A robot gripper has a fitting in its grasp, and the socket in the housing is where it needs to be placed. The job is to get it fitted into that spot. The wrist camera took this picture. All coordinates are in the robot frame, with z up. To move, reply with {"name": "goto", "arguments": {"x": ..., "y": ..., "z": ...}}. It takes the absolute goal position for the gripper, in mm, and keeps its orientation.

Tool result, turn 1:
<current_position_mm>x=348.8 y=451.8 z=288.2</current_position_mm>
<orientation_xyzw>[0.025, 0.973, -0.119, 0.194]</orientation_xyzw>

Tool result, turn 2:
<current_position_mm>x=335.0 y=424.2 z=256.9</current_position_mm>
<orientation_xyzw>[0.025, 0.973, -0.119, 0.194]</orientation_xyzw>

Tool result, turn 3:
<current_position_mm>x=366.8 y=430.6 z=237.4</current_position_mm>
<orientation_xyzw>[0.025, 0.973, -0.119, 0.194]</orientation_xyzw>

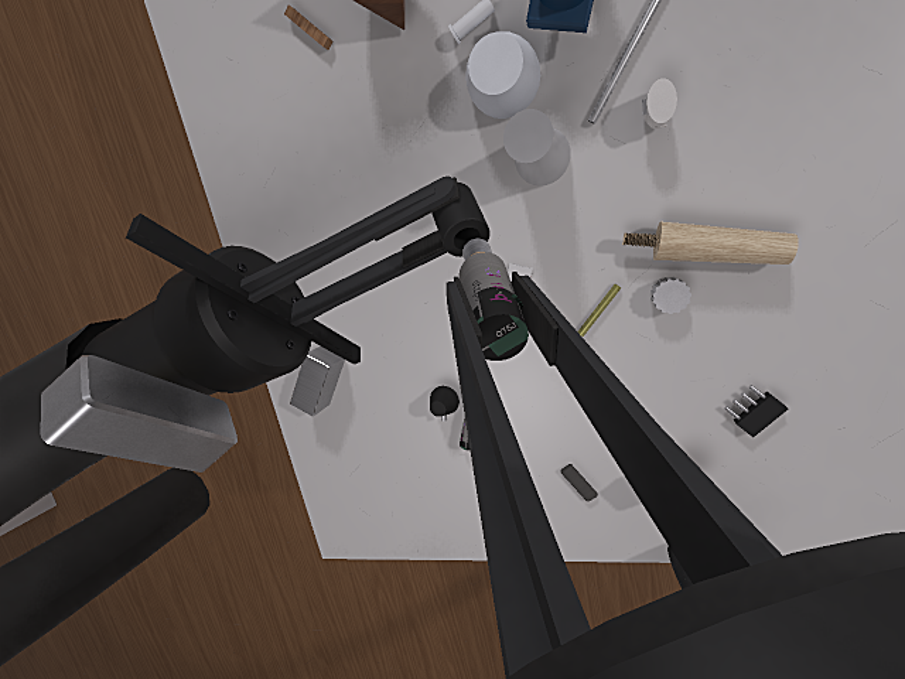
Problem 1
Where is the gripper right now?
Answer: x=366.8 y=430.6 z=237.4
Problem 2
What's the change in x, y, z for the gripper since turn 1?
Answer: x=18.0 y=-21.2 z=-50.8
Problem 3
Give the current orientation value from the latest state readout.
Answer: [0.025, 0.973, -0.119, 0.194]
